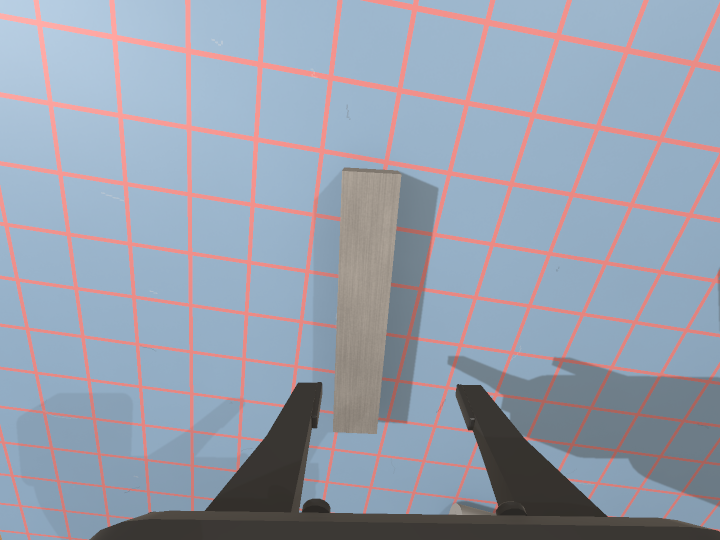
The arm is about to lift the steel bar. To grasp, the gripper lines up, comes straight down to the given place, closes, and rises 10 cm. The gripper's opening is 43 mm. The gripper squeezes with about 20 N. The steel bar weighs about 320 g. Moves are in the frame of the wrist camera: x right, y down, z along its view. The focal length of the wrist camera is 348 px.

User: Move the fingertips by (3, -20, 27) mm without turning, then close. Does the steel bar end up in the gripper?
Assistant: No.

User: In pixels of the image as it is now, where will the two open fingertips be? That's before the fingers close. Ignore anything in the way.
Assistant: (337, 315) and (444, 316)

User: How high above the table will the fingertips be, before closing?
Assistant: 22 mm
